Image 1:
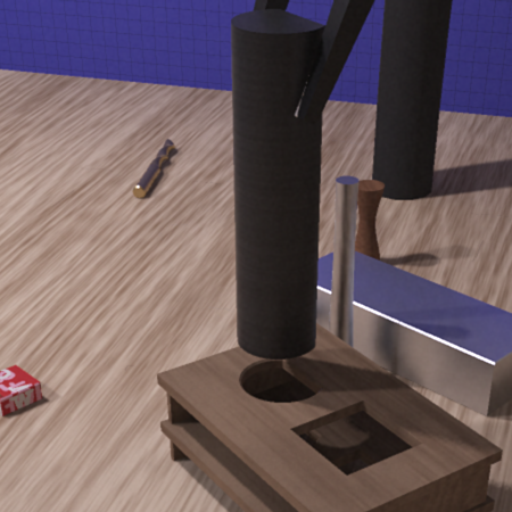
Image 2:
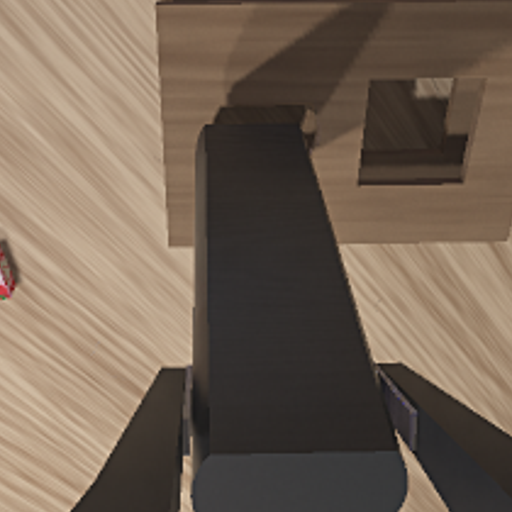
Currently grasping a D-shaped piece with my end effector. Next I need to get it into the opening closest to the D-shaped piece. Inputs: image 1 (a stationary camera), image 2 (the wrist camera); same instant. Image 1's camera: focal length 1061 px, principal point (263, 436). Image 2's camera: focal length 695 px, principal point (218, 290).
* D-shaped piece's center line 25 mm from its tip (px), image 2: (255, 187)

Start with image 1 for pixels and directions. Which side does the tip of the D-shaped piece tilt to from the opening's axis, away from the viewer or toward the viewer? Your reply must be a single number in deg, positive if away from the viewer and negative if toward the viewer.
0

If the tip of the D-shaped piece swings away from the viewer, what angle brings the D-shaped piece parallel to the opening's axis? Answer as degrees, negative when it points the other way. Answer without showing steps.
0
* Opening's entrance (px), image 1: (282, 379)
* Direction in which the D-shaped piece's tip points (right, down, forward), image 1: [0.00, 0.82, 0.58]
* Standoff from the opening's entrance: 18.3 mm
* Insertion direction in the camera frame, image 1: [0.00, 0.82, 0.58]

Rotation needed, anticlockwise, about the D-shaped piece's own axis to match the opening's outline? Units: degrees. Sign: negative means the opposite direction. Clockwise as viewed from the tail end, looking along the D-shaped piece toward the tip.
0

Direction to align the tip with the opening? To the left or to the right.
Right

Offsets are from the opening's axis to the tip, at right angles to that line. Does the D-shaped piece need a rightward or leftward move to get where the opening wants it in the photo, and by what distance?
Rightward, 2.3 mm
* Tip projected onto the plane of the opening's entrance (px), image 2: (247, 132)
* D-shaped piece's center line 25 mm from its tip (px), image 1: (277, 290)
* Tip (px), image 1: (277, 338)
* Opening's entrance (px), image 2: (265, 136)

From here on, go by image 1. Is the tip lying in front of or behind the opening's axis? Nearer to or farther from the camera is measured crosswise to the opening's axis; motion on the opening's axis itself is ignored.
Behind
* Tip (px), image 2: (250, 153)
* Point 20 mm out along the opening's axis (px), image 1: (282, 342)
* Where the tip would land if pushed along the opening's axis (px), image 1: (277, 372)
